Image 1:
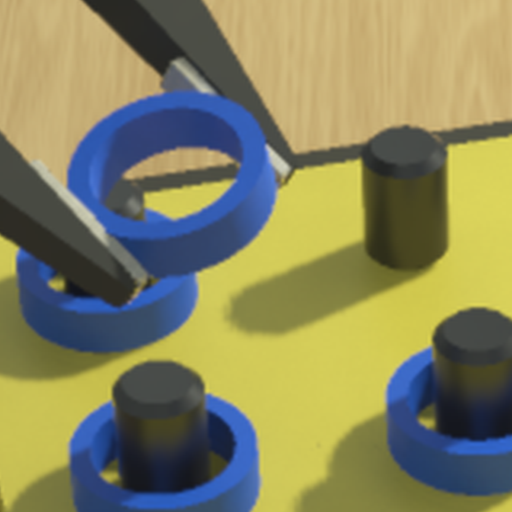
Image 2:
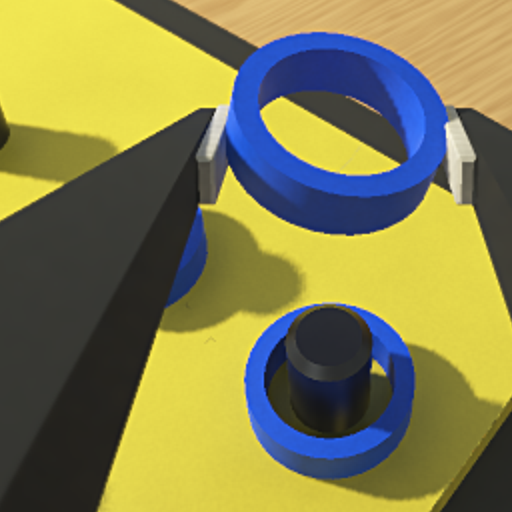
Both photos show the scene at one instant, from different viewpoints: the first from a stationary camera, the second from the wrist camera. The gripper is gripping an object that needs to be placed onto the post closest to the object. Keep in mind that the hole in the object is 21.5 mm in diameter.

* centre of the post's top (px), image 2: (328, 336)
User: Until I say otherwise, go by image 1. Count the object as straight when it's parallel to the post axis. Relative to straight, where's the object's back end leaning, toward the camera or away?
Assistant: It's leaning toward the camera.
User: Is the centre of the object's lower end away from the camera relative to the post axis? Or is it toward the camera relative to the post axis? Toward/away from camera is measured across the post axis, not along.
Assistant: toward
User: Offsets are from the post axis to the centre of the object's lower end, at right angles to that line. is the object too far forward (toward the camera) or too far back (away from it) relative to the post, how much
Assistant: too far forward, 5.2 mm
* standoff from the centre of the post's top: 34.9 mm
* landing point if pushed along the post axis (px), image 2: (331, 296)
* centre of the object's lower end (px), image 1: (178, 204)
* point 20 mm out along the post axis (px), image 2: (327, 260)
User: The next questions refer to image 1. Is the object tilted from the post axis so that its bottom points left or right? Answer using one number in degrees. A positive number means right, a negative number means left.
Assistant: 9
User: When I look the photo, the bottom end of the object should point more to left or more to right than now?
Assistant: left
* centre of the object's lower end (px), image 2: (329, 149)
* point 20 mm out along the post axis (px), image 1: (148, 270)
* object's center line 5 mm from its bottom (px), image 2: (337, 124)
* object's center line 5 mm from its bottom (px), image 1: (170, 179)
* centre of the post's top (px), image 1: (157, 381)
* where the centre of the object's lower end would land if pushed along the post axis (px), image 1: (192, 401)
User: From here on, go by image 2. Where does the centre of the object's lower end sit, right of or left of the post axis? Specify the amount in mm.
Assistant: right, 0.5 mm
